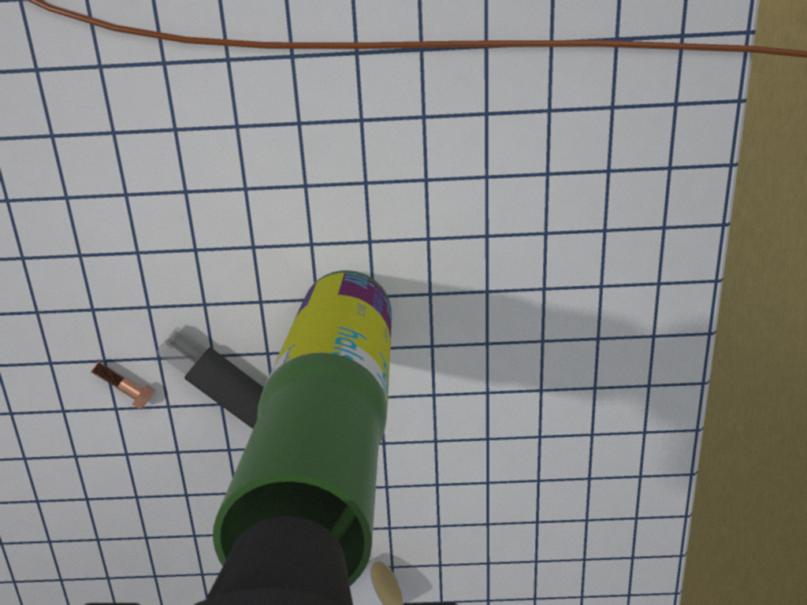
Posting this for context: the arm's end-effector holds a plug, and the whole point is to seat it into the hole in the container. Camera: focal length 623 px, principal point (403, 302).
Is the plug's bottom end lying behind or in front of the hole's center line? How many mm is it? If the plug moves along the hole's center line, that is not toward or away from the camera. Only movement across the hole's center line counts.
0 mm
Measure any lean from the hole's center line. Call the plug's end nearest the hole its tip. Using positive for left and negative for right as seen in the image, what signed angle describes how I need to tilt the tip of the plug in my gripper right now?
-4°
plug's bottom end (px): (287, 562)
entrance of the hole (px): (292, 541)
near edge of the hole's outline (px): (306, 483)
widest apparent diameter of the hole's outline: 145 px
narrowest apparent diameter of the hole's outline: 115 px
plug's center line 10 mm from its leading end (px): (281, 603)
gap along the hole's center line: 6 mm
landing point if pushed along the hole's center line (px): (292, 542)
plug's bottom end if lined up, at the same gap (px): (287, 562)
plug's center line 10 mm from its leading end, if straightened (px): (278, 603)
